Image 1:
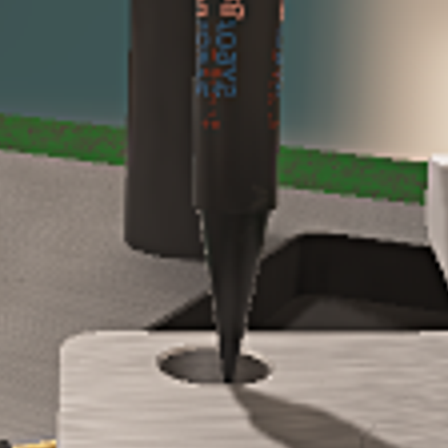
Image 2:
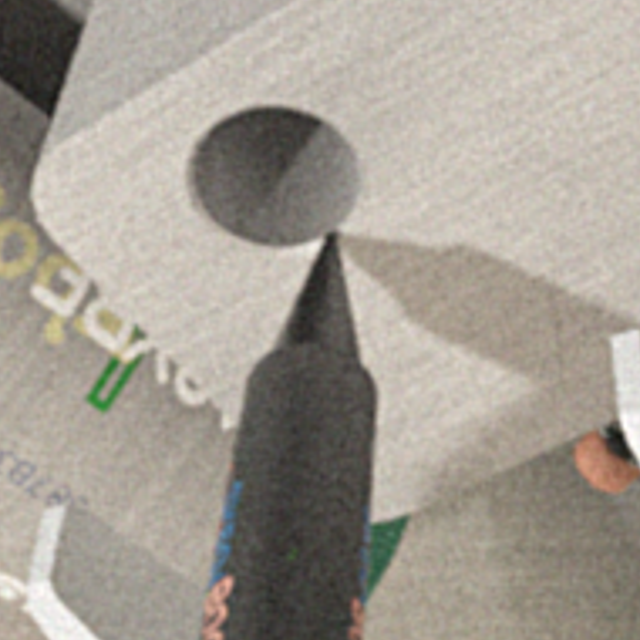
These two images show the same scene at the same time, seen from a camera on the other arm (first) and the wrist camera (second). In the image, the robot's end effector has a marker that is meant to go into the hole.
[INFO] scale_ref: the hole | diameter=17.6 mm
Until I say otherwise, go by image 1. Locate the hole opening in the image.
(215, 364)

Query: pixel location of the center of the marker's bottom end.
(228, 382)

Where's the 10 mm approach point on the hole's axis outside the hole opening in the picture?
(218, 303)

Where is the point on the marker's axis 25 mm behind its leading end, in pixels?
(234, 218)

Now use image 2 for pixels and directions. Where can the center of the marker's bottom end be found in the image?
(331, 236)

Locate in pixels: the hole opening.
(276, 183)

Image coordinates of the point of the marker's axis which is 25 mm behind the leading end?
(313, 383)

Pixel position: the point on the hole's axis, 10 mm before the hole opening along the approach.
(271, 239)

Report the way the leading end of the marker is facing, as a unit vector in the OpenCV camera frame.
[0.01, -0.61, 0.79]

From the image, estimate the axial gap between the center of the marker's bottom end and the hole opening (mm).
0

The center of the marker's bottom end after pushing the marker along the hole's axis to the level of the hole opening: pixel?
(331, 235)

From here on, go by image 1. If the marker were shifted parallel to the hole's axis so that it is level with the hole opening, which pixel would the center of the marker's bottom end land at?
(228, 384)

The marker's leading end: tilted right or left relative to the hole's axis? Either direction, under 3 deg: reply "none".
none

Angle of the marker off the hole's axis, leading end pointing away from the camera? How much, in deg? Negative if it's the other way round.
-3

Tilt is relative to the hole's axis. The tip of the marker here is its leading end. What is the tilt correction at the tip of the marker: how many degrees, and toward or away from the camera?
3° away from the camera

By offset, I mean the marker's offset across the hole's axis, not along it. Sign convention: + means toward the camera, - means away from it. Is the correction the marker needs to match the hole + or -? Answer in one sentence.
The correction is -.

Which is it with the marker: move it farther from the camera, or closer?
Move it farther from the camera, 8 mm.

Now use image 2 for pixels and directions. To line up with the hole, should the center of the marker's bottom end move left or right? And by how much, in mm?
6 mm left

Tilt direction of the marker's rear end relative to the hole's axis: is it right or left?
Left
